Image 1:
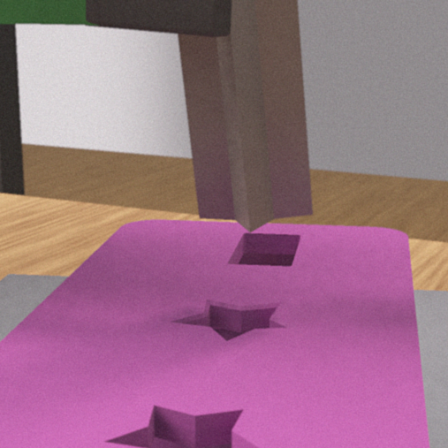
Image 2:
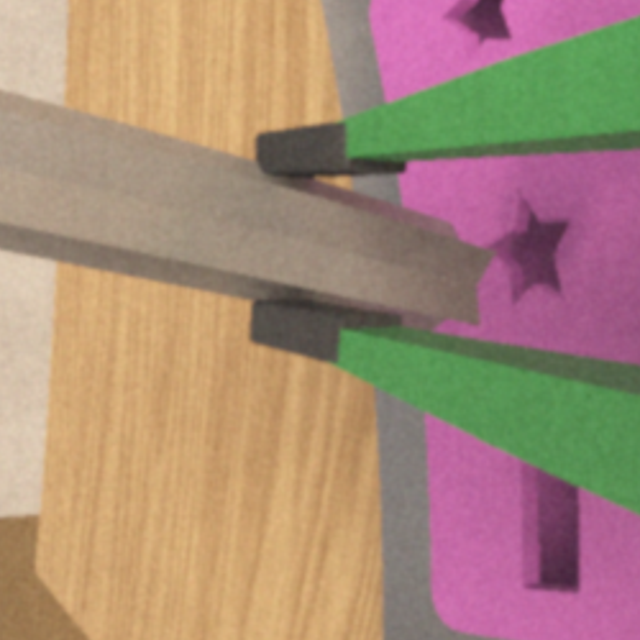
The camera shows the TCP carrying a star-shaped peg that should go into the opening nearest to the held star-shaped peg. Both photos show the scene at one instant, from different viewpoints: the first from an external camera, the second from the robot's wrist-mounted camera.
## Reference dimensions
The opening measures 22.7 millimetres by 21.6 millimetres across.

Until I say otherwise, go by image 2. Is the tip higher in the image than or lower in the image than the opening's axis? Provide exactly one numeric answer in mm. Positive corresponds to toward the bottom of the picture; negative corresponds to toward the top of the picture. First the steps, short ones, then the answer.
Tip at (452, 281), opening at (527, 252)
Gap along the axis ≈ 20.8 mm
Pushed straight in, it lands at (518, 281)
Its miss has a component of 29.0 px toward the bottom of the picture
Scale that way ≈ 4.98 px/mm
Offset = 29.0 / 4.98 = 5.8 mm
So: 5.8

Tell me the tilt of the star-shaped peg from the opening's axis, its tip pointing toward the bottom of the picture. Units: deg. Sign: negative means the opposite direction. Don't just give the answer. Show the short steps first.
Tip at (452, 281)
50 mm back along its center line: (249, 229)
If it were straight, that would be at (237, 281)
The difference has a component of 52.2 px toward the top of the picture
At about 6.35 px/mm, that's 52.2 / 6.35 = 8.2 mm
Its rear end leans asin(8.2 / 50) = 9° that way, so its tip points toward the bottom of the picture
So: 9

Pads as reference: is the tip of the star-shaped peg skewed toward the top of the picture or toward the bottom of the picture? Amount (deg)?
10° down

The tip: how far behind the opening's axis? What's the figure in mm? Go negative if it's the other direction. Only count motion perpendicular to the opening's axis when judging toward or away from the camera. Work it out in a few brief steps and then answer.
Image 2: tip at (452, 281), opening at (527, 252)
Image 1: tip at (258, 209), opening at (236, 317)
Let g be the gap along the axis, d the offset away from image 2's camera, and s the offset downward in image 2
s ≈ 5.8 mm
In image 2 it looks 14.6 mm out along the axis: 0.62 g + 0.78 d - 0.02 s = 14.6
In image 1 it looks 21.2 mm out along the axis: 0.95 g - 0.11 d + 0.31 s = 21.2
Solving: g = 20.7 mm, d = 2.4 mm
So: 2.4

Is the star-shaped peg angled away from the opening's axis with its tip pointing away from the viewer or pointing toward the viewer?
away

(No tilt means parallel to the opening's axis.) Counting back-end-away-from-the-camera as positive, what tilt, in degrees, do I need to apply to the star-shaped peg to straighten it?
3 degrees
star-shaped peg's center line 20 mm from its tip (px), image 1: (248, 111)
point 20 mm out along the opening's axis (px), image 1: (236, 219)
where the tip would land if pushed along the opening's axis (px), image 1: (257, 310)

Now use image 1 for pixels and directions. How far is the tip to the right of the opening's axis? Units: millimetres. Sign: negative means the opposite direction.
4.1

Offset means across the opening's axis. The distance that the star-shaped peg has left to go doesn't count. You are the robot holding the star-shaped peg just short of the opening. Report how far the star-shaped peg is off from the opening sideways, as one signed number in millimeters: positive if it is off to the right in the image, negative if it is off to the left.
+4.1 mm

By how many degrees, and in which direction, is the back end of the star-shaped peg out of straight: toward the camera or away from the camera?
8°, toward the camera

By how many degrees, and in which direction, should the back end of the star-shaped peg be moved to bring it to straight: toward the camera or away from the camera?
8°, away from the camera
